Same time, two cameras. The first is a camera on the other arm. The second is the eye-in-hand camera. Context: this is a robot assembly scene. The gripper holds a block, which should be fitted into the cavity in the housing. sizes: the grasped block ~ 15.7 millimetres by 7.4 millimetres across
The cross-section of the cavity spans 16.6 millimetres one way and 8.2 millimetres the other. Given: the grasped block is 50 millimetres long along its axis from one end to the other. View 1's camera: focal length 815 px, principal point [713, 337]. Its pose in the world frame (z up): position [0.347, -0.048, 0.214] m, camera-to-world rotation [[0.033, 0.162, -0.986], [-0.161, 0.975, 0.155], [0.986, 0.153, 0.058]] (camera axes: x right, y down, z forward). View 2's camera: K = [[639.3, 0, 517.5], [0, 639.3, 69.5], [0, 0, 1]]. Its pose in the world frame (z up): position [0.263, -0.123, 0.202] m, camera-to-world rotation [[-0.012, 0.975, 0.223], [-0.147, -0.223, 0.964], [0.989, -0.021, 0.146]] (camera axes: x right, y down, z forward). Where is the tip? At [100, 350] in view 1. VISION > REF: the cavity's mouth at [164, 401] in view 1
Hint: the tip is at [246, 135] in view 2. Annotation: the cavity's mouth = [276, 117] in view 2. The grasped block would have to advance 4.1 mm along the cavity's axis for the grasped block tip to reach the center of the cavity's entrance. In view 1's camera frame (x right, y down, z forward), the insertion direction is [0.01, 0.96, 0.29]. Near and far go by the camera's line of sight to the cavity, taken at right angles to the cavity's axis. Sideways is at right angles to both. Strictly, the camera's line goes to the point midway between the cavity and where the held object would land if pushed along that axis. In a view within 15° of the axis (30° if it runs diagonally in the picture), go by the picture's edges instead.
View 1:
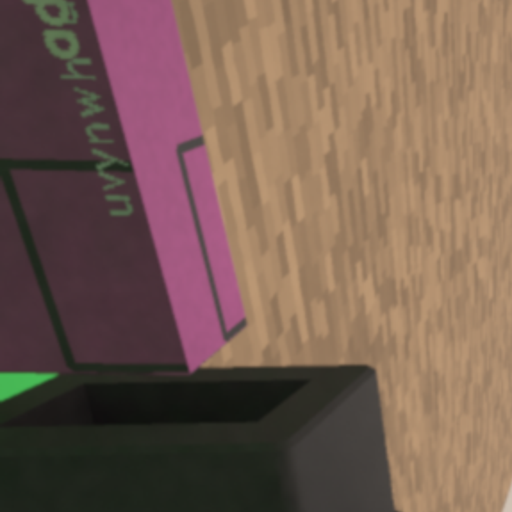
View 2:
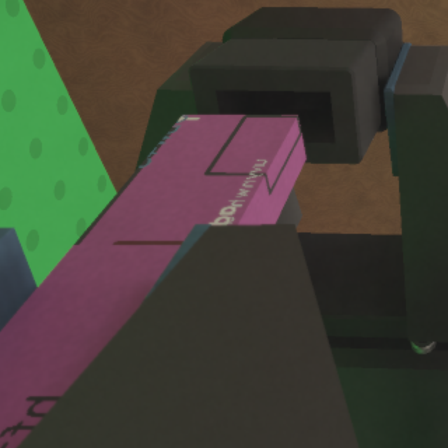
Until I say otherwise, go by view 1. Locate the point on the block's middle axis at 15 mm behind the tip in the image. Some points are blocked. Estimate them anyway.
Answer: [25, 120]

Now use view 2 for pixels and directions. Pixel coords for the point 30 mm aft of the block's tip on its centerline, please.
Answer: [135, 308]

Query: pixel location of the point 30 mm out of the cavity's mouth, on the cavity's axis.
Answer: [164, 241]

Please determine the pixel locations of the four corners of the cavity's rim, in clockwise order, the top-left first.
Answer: [215, 90], [330, 91], [335, 143], [224, 141]

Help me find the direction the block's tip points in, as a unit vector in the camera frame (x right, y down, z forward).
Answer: [0.00, -0.48, 0.88]

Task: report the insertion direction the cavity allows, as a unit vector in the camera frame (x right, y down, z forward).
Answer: [0.02, -0.35, 0.94]

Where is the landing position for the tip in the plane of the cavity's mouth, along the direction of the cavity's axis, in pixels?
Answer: [258, 123]

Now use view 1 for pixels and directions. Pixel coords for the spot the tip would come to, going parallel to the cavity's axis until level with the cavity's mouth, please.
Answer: [113, 408]

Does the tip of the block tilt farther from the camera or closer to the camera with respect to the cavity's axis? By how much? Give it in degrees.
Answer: Farther, 8 deg

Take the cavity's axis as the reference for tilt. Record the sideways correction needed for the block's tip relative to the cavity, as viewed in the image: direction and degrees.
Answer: Left, 3°

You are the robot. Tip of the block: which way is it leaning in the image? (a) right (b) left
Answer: a
